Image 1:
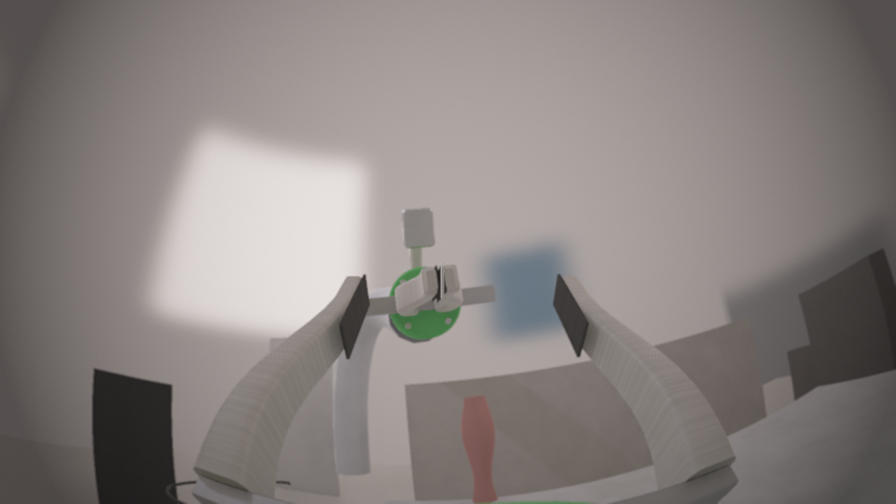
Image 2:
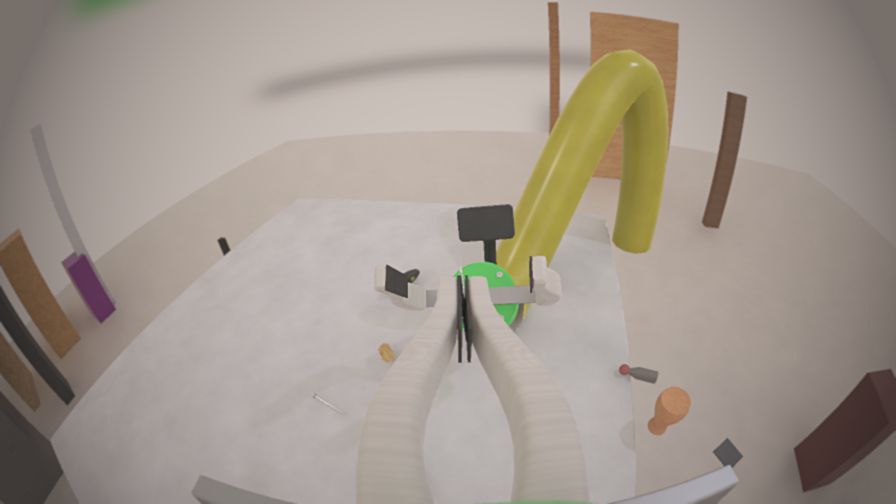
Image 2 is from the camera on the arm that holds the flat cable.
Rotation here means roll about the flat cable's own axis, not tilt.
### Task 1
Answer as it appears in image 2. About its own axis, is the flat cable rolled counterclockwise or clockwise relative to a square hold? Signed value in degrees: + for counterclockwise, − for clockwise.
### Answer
+7

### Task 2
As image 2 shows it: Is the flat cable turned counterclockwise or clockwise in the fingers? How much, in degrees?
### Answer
7° counterclockwise

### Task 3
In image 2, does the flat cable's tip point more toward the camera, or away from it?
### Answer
Away
